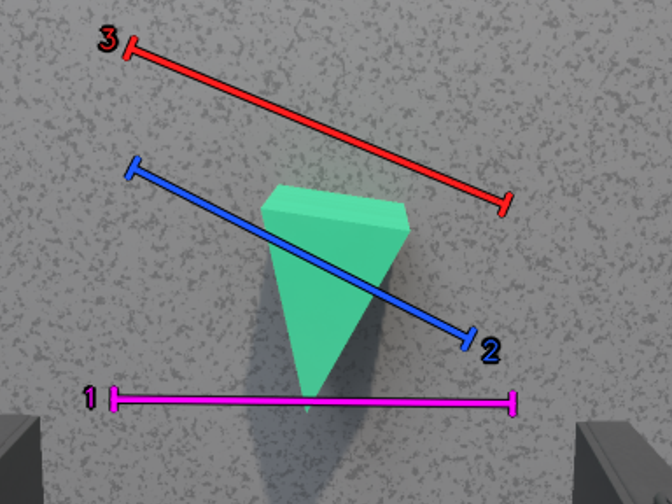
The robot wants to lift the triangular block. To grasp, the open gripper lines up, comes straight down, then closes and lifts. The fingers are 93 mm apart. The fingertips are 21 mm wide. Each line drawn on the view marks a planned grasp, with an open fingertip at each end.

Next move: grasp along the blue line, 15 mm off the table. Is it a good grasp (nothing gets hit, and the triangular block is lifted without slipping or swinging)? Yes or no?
Yes
